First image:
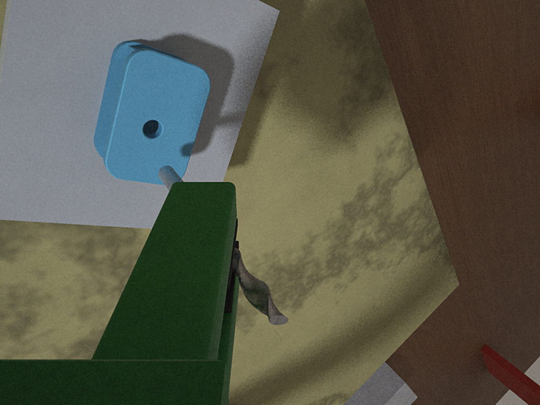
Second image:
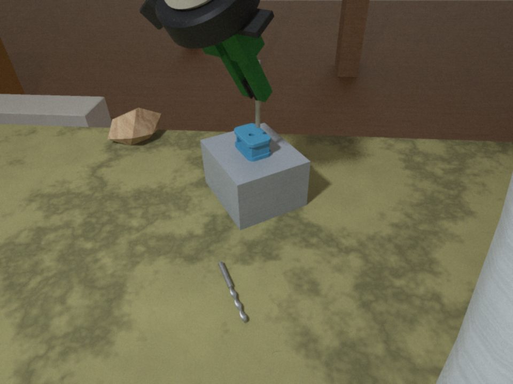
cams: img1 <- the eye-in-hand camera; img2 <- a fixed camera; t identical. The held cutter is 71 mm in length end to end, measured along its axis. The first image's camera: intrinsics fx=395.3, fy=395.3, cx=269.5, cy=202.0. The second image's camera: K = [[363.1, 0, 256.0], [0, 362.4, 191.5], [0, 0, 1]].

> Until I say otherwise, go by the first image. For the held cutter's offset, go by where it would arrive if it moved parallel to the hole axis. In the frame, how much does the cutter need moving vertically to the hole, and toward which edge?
10.1 mm, toward the top edge

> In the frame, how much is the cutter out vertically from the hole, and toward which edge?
10.1 mm, toward the bottom edge
